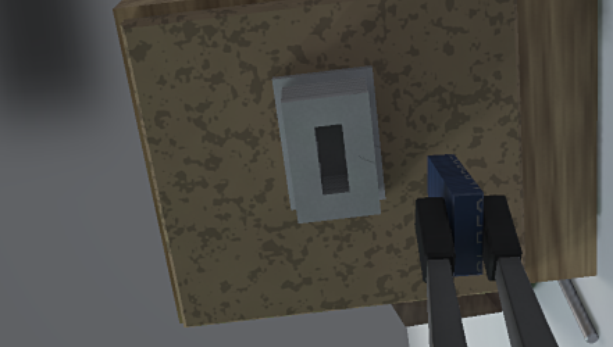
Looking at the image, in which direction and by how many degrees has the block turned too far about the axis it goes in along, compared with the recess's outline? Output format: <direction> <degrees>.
clockwise 4.5

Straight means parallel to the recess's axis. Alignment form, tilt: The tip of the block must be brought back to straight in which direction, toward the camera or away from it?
The tip must be brought back 5.3° toward the camera.

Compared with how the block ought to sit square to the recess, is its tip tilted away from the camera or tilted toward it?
Away from the camera

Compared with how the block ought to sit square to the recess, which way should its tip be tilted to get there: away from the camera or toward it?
Toward it

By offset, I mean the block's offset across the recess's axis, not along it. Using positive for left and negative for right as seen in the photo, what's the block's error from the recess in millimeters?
-20.7 mm

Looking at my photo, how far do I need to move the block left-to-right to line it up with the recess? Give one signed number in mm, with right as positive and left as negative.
-20.7 mm

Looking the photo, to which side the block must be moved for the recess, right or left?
Left

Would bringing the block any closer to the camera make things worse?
No

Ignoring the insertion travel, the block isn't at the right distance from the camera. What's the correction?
Bring it closer to the camera.

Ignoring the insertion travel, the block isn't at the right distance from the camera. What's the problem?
It's too far from the camera.

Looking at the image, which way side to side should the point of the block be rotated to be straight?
Right

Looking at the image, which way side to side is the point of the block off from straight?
Left

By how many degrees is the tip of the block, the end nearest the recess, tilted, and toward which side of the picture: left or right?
3.2° to the left
